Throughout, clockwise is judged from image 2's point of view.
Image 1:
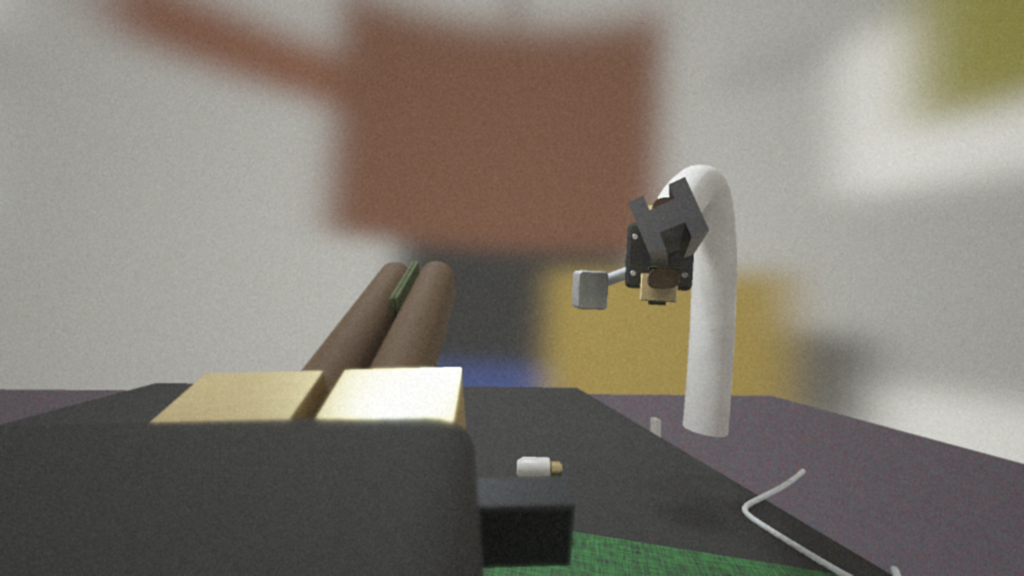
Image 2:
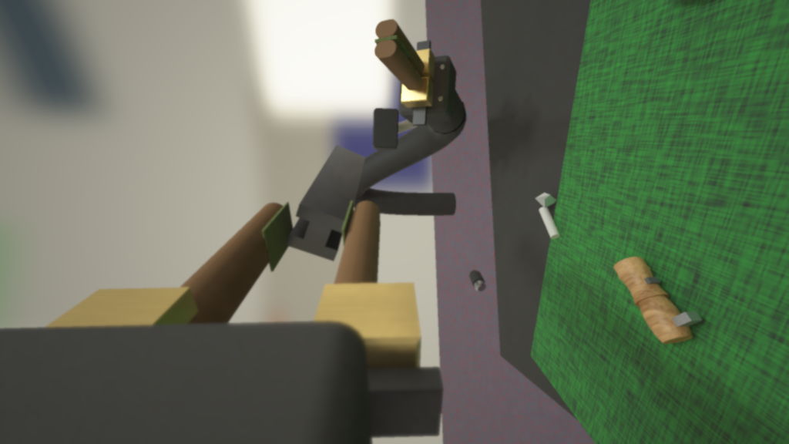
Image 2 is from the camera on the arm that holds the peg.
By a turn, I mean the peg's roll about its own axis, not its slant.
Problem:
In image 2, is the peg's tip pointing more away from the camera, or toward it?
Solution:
away
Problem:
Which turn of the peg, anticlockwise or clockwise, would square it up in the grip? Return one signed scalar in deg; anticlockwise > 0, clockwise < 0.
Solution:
24
